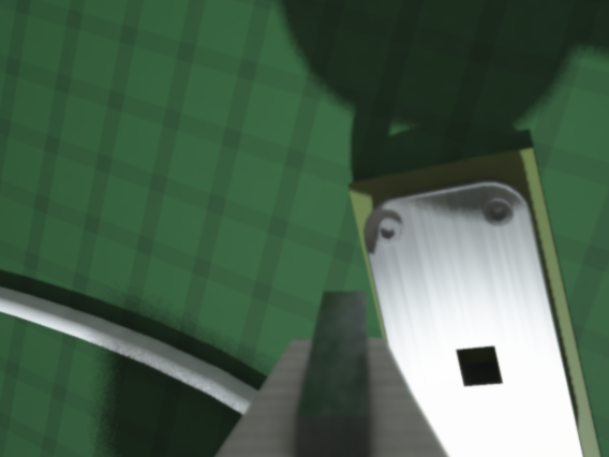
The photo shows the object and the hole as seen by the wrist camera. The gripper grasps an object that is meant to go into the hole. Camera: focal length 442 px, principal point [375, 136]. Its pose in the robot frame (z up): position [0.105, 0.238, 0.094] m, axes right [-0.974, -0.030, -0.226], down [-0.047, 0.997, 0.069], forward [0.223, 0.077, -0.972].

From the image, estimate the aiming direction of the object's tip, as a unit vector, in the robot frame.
[0.25, 0.02, -0.97]
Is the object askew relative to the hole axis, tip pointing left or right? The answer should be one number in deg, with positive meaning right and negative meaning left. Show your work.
Tip at [345, 311]
30 mm back along its center line: [332, 444]
If it were straight, that would be at [261, 441]
The difference has a component of 68.1 px right
At about 9.5 px/mm, that's 68.1 / 9.5 = 7.2 mm
Its back end leans asin(7.2 / 30) = 14° that way, so its tip points left
Answer: -14
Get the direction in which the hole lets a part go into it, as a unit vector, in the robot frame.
[0.00, 0.00, -1.00]
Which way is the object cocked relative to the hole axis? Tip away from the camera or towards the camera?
away
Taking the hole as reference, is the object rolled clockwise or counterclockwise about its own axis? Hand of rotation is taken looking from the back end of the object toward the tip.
clockwise
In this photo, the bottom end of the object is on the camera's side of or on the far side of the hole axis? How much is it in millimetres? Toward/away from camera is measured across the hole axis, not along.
7.4 mm to the camera's side
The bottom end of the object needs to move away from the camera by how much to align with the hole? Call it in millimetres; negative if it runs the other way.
7.4
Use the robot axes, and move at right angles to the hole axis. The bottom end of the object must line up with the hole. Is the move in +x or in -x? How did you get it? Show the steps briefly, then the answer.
Move right ≈ 25.1 mm, along [-0.98, 0.21, 0.00]
Move away from the camera ≈ 7.4 mm, along [0.21, 0.98, 0.00]
x: 25.1 × -0.98 + 7.4 × 0.21 = -23.0 mm
Answer: -x
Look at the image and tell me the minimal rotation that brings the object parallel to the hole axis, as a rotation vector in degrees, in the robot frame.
[-1, 14, 0]
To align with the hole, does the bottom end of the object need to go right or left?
right
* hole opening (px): [479, 366]
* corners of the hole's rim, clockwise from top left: [454, 348], [495, 344], [504, 384], [463, 387]
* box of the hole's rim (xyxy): [454, 344, 504, 387]
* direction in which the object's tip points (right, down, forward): [-0.02, -0.06, 1.00]
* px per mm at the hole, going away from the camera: 5.0
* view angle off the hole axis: 31 degrees
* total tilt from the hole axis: 14 degrees
